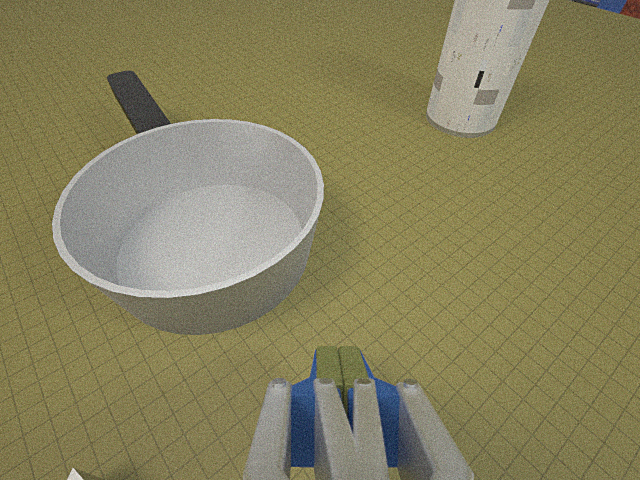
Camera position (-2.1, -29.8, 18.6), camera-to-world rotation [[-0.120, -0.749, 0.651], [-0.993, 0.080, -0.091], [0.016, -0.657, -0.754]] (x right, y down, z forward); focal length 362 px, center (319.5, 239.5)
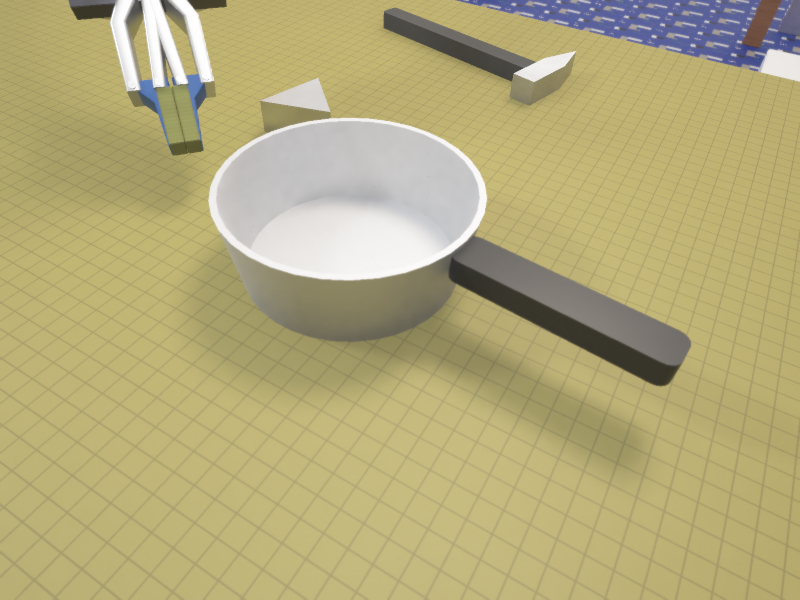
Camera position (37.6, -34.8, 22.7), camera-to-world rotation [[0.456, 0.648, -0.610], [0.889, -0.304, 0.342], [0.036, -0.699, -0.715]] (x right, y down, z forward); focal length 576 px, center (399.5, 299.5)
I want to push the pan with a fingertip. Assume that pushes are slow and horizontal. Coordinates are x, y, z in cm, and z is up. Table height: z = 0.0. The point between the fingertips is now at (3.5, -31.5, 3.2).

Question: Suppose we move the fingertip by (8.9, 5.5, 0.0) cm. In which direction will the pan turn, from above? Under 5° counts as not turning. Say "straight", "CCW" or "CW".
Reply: straight
